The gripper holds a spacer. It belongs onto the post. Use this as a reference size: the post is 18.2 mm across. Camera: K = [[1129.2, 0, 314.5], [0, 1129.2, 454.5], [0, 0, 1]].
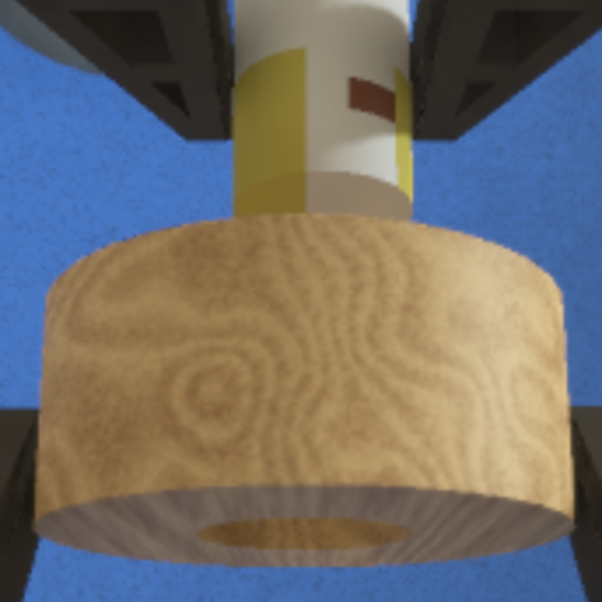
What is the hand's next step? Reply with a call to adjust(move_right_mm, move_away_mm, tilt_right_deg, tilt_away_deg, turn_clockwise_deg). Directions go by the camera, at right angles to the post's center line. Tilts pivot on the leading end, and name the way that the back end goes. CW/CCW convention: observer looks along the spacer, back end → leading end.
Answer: adjust(1.9, 0.2, 0, 0, 0)
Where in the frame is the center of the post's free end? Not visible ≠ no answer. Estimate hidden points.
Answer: x=322, y=212
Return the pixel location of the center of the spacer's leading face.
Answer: x=304, y=320
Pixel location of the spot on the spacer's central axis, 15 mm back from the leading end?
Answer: x=304, y=470
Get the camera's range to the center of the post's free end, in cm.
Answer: 11.6 cm
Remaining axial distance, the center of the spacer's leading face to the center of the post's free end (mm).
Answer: 11.5 mm
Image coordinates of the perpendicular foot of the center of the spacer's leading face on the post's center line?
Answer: x=323, y=321
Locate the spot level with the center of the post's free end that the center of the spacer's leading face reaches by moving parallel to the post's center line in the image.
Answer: x=304, y=212
